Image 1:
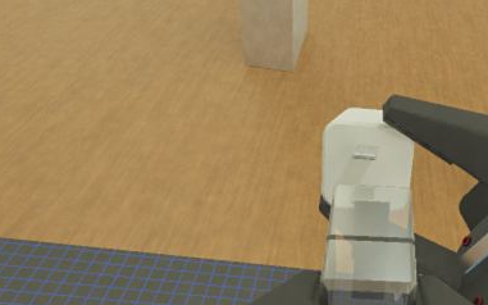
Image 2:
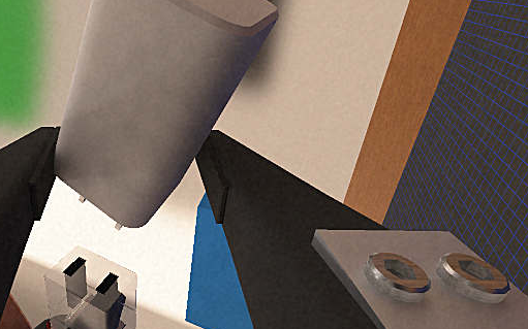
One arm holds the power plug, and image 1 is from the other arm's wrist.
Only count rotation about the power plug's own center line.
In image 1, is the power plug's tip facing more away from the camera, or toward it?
toward

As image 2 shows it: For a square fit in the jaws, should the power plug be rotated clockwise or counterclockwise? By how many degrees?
counterclockwise, 32 degrees
